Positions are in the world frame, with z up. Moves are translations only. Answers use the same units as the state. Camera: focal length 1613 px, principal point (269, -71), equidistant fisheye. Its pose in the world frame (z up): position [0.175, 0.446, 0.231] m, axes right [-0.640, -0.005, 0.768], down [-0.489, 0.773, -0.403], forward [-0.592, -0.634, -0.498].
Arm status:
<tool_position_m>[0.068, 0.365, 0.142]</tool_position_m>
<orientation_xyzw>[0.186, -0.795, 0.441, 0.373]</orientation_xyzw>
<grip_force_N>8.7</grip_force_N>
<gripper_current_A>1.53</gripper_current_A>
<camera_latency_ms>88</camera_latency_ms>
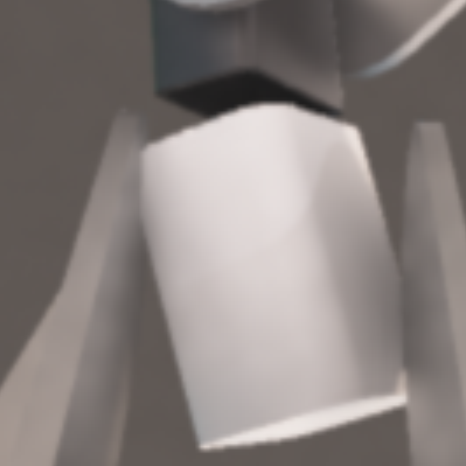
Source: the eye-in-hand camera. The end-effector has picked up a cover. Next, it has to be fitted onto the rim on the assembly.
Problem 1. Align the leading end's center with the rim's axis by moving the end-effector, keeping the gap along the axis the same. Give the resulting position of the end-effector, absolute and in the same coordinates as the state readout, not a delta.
[0.066, 0.365, 0.142]
